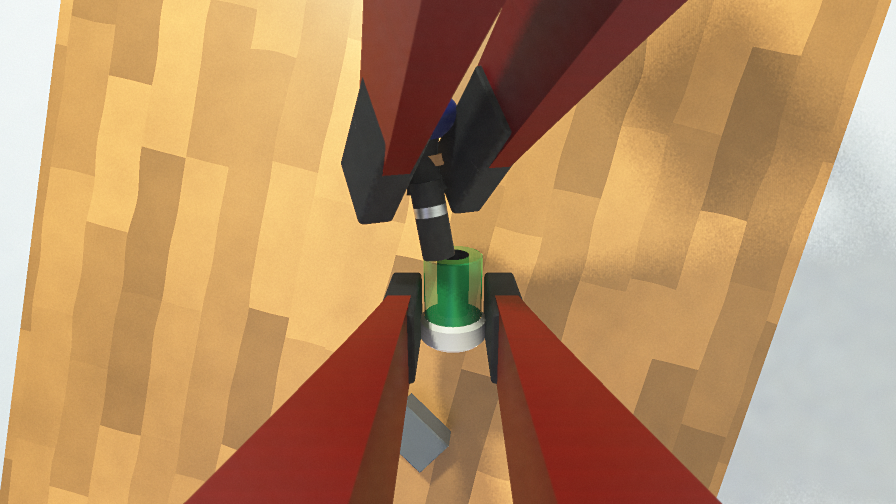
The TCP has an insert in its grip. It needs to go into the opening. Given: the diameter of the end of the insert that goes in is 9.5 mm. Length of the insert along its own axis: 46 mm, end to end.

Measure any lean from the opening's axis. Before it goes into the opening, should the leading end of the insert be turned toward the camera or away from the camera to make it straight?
away

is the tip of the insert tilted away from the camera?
no

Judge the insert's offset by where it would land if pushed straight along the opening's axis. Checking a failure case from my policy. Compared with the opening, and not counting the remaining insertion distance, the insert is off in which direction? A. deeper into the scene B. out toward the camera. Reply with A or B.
B

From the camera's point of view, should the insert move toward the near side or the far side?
Toward the far side.

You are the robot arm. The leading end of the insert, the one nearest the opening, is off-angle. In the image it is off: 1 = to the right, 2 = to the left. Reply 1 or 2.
1

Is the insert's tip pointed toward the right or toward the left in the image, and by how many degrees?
Toward the right, 9.6°

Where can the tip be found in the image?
[439, 256]

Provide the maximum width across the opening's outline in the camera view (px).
32

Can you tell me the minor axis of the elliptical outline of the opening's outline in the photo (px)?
11

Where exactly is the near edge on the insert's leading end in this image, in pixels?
[438, 260]

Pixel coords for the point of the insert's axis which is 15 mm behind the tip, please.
[429, 206]

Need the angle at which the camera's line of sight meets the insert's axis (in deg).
76.4

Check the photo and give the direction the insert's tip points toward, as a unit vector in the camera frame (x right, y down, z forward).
[0.17, 0.95, 0.25]

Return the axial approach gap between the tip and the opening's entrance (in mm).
1.9

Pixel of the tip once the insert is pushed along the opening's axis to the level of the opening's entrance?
[439, 263]

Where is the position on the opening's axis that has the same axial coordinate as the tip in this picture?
[452, 248]

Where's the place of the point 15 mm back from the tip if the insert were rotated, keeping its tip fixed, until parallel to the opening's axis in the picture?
[438, 206]
